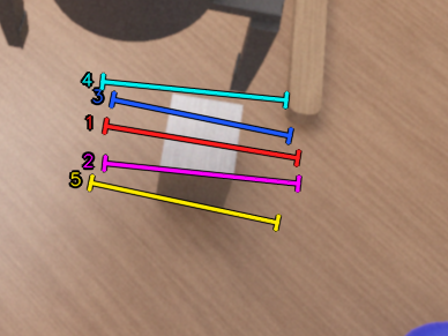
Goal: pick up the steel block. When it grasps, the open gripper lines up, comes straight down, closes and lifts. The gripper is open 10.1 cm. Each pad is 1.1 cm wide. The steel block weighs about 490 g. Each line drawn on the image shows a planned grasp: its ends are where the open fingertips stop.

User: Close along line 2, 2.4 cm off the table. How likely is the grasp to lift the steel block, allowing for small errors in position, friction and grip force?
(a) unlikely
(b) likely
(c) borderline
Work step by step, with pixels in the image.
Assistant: Open fingertips: (104, 163) and (298, 183)
Way in: clear.
The fingers overlap it by 1.4 cm from their tips.
Width at the pads: 3.7 cm
Once gripped, the pads press on it head-on.
Weight: about 490 g
Center of mass: (198, 152), 1.5 cm horizontally from the middle of where it's gripped
The pads can hold that.
Answer: b
